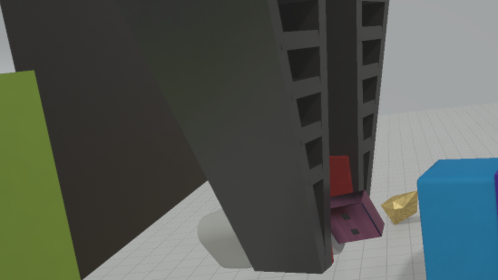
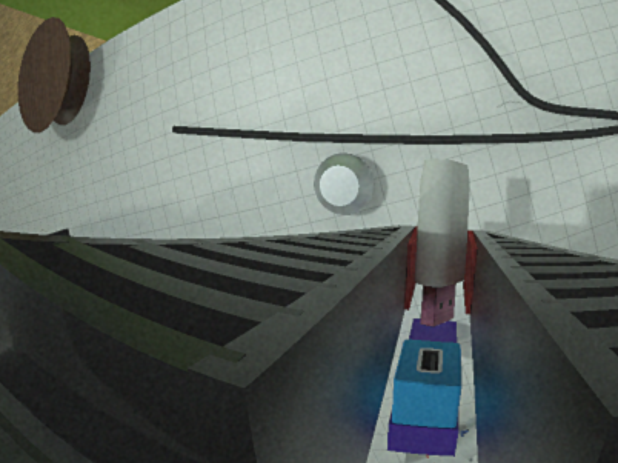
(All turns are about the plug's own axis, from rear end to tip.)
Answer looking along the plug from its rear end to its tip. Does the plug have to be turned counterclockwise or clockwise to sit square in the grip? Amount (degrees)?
Counterclockwise, 28°
